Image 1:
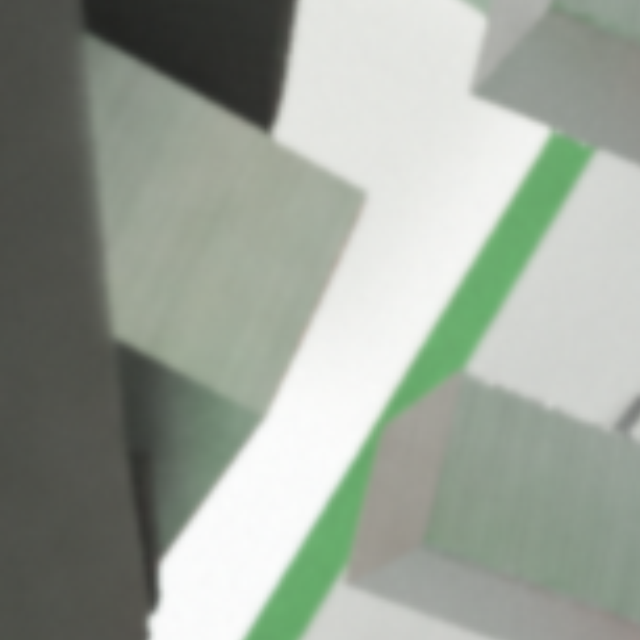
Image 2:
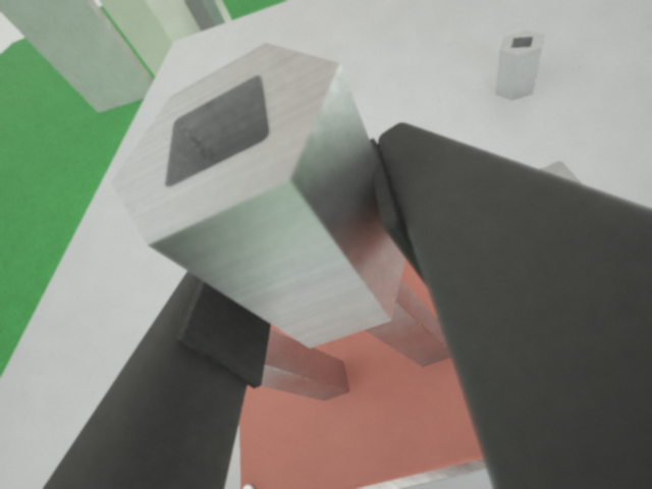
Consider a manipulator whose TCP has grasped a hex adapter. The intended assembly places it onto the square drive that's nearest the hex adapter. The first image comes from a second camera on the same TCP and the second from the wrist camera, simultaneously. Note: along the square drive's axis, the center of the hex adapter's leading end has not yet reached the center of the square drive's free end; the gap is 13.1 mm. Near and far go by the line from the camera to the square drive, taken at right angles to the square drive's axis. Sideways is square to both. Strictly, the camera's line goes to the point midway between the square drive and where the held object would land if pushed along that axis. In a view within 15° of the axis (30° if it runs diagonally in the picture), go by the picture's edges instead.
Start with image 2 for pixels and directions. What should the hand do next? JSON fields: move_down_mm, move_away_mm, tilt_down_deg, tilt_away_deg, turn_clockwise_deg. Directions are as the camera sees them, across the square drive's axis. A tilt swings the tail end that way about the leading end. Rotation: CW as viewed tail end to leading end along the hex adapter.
{"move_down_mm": -1.3, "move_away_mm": 3.4, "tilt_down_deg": 6, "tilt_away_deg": 5, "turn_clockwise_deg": 0}
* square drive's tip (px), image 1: (401, 481)
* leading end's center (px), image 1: (240, 385)
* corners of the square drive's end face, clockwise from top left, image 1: (382, 427), (465, 365), (422, 545), (341, 588)
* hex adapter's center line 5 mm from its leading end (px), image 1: (171, 348)
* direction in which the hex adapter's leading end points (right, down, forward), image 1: [0.88, 0.47, 0.07]
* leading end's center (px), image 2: (335, 271)
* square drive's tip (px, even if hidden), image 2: (357, 281)
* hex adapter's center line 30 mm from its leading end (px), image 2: (252, 171)
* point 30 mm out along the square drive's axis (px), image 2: (279, 216)
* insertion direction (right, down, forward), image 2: [0.51, 0.45, 0.74]
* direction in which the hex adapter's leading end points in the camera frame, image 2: [0.38, 0.50, 0.78]
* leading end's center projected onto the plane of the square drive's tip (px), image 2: (363, 294)
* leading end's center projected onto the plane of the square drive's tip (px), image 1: (427, 457)
